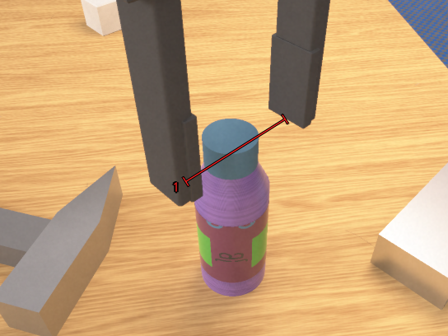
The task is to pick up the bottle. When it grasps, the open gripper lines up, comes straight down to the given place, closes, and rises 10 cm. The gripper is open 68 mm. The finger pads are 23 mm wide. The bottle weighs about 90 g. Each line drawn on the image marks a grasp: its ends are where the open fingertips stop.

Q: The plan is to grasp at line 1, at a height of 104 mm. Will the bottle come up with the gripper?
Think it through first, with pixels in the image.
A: Open fingertips: (185, 181) and (284, 119)
Way in: clear.
The fingers overlap it by 6 mm from their tips.
Width at the pads: 27 mm
Once gripped, the pads press on it head-on.
Weight: about 90 g
Center of mass: (232, 218), 4 mm horizontally from the middle of where it's gripped
The pads can hold that.
Answer: Yes
